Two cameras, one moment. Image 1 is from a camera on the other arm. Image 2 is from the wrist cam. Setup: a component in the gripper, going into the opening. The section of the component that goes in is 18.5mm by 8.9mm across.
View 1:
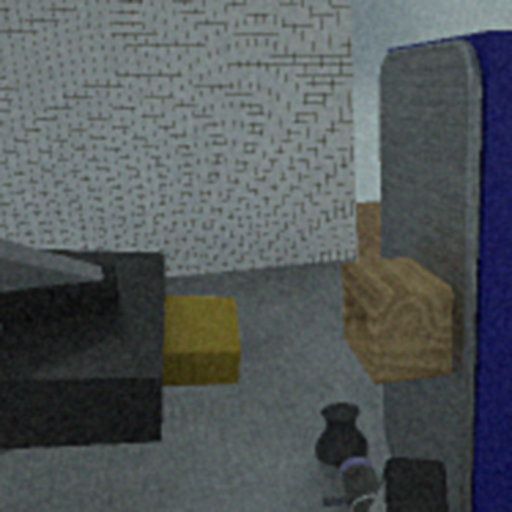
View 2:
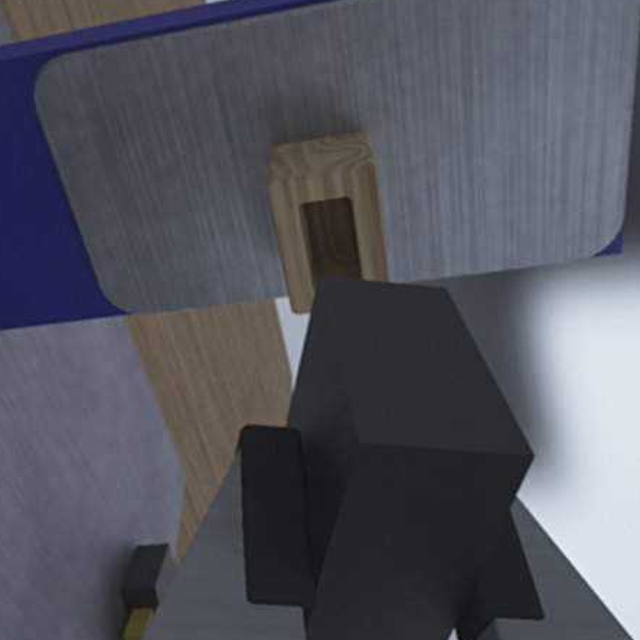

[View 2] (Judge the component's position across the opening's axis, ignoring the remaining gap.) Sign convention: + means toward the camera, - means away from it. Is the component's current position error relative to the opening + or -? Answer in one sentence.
The error is -.
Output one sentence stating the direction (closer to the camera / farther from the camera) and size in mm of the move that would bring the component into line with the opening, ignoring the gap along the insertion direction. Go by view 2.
Move it 1.6 mm closer to the camera.
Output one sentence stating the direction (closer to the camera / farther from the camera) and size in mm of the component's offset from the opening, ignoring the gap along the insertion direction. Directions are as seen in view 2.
The component is 1.6 mm farther from the camera.
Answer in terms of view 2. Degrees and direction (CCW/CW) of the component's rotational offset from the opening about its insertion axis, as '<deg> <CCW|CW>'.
19.1 CW
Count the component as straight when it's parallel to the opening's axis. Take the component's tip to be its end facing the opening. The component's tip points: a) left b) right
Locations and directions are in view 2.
a
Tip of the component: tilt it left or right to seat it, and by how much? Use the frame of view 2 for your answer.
Right by 6.3°
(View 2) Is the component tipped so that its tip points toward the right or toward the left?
Its tip points toward the left.
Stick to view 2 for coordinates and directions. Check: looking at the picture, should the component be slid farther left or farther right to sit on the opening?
Farther right
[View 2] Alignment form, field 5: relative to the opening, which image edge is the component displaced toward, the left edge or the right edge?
Left edge
